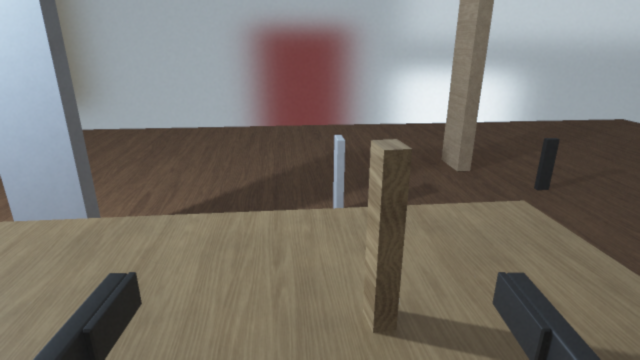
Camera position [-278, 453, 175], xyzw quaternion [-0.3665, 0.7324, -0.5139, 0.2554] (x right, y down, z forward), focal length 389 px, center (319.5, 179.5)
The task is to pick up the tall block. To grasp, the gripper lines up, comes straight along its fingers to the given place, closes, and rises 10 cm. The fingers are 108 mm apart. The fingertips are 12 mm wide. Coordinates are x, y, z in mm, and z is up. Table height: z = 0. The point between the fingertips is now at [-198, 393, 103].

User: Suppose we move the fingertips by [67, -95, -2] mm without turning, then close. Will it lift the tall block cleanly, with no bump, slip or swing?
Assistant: Yes

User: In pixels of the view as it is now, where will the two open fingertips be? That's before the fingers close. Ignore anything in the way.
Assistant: [286, 175] and [475, 175]

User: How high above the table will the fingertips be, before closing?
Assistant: 101 mm

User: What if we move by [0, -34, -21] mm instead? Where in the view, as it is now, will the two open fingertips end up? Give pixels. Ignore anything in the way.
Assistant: [244, 303] and [534, 303]

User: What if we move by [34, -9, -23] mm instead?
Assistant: [151, 286] and [419, 286]
